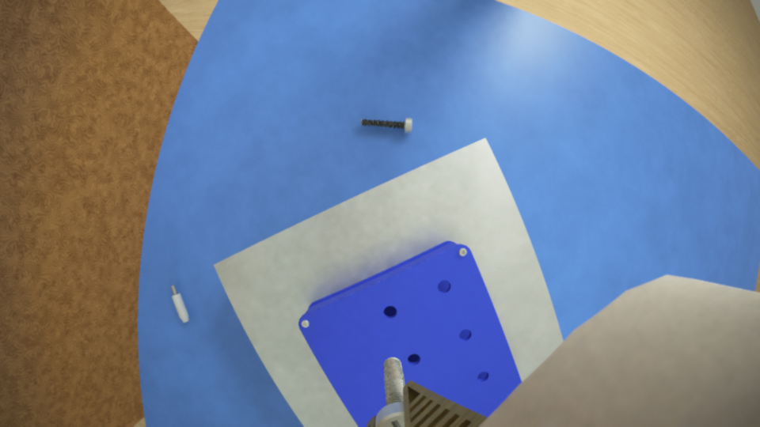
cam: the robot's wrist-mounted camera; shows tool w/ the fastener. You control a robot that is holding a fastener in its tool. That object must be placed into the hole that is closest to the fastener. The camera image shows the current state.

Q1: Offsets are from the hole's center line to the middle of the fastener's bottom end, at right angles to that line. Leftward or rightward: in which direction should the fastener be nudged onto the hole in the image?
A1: Rightward
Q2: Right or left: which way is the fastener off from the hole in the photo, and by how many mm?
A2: Left, 3.1 mm
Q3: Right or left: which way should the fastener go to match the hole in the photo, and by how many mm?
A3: Right, 3.1 mm
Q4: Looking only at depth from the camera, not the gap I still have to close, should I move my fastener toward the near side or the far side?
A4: Toward the near side.
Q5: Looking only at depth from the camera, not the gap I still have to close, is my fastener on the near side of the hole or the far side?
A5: It's on the far side.
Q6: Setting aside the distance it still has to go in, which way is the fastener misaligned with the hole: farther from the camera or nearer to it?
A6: Farther
